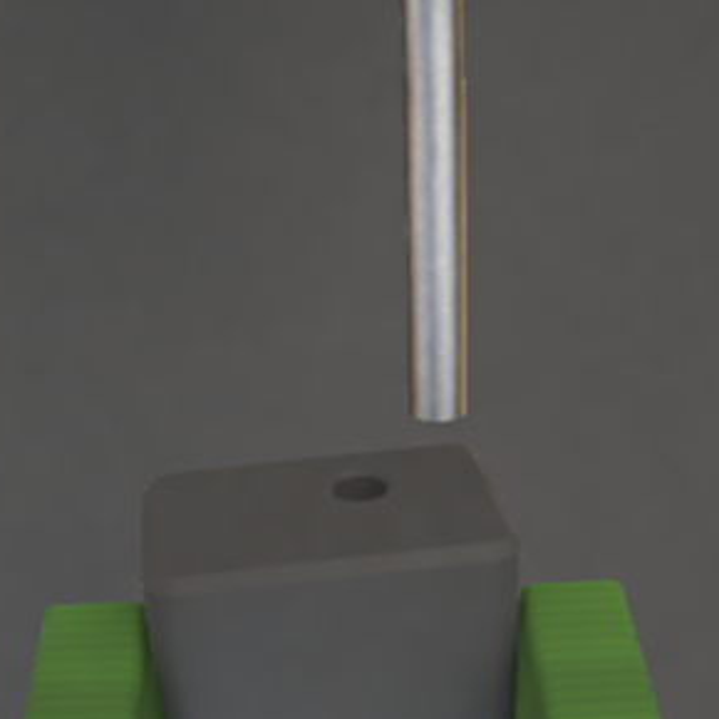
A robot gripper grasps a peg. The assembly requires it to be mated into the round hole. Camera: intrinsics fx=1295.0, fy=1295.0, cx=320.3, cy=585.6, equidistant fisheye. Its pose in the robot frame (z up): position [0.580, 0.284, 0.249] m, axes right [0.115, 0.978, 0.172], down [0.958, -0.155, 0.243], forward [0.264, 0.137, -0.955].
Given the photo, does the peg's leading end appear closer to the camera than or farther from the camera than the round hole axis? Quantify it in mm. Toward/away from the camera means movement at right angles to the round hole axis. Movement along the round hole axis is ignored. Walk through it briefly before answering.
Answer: Leading end at [437, 412], round hole at [359, 484]
Gap along the axis ≈ 8.1 mm
Pushed straight in, it lands at [438, 486]
Its miss has a component of 4.1 px closer to the camera
Scale that way ≈ 4.8 px/mm
Offset = 4.1 / 4.8 = 0.9 mm
Answer: 0.9 mm closer
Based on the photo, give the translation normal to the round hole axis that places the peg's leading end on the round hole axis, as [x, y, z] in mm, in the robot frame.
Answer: [-0.8, -7.4, -2.6]
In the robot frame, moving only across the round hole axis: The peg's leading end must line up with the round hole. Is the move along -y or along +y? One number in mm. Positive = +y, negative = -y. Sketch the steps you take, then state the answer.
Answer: Move right ≈ -7.8 mm, along [0.07, 0.97, 0.22]
Move farther from the camera ≈ 0.9 mm, along [-0.29, 0.24, -0.93]
y: -7.8 × 0.97 + 0.9 × 0.24 = -7.4 mm
Answer: -7.4
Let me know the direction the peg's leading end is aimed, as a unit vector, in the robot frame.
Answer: [0.98, -0.04, -0.19]
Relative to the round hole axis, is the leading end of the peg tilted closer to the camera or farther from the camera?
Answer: Closer
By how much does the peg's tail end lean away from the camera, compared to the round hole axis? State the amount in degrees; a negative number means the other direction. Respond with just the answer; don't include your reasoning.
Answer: 7
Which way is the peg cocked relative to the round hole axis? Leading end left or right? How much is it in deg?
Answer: 1° left
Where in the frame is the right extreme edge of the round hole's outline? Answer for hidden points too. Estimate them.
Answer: [388, 483]
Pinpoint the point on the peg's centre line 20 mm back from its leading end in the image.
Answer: [435, 205]
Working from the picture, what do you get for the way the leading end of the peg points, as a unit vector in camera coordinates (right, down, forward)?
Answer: [0.04, 0.90, 0.43]
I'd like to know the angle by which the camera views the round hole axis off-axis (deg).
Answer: 62
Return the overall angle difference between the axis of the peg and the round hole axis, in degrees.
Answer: 7
